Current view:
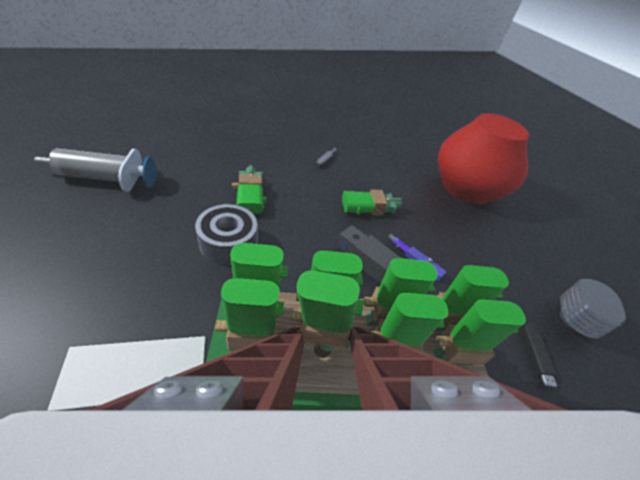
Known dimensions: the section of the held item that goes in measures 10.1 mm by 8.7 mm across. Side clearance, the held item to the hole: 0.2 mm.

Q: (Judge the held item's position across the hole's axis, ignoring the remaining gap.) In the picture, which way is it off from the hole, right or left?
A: right
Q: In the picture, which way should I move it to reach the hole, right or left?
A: left
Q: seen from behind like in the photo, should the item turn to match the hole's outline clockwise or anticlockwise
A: anticlockwise
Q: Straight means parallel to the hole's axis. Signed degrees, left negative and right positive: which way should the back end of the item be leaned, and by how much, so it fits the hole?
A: +7°
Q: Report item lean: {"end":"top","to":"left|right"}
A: {"end":"top","to":"left"}
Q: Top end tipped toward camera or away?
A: toward
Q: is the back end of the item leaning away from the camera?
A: no
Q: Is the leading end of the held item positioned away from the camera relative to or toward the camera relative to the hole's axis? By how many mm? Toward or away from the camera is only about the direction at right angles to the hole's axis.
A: toward, 0.4 mm
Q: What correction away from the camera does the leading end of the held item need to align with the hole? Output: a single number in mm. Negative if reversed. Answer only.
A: 0.4
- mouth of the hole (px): [322, 349]
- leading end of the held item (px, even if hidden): [327, 342]
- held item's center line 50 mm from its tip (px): [328, 293]
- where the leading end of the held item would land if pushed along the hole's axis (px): [324, 351]
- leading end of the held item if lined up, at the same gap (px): [325, 340]
